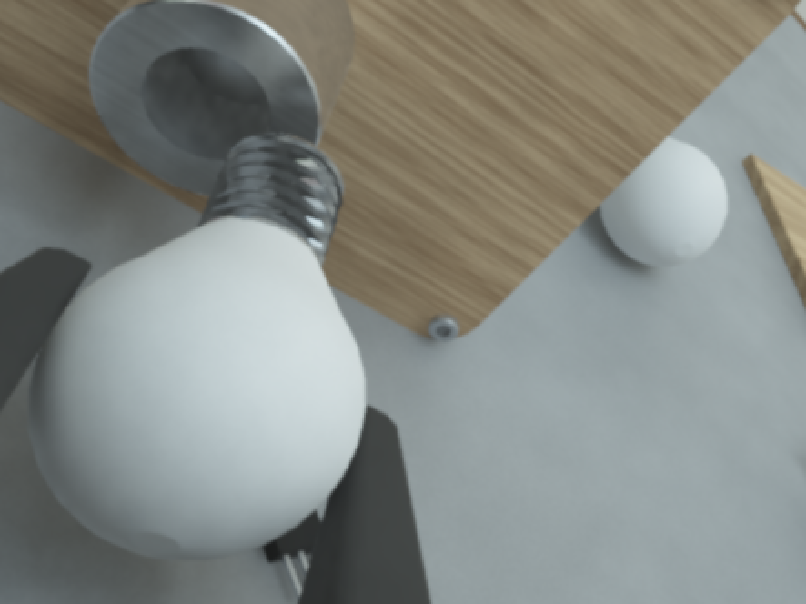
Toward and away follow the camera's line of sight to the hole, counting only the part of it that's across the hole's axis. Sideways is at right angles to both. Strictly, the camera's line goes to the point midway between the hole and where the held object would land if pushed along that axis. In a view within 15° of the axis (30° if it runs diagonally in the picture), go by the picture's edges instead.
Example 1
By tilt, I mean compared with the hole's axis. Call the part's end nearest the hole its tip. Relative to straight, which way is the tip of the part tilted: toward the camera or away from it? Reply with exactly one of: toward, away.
toward

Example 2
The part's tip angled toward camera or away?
toward

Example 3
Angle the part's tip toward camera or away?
away

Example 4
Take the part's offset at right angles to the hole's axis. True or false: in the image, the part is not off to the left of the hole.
True

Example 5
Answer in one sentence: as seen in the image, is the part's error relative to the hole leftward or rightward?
Its error is rightward.

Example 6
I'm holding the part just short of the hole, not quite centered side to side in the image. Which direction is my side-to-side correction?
Leftward.

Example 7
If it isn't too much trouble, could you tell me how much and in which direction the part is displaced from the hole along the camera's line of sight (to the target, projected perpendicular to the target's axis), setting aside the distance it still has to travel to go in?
2 mm away from the camera

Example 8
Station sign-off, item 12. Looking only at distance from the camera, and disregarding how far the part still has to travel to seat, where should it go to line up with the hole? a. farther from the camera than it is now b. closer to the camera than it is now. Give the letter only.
b

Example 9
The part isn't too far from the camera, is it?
Yes, it is.
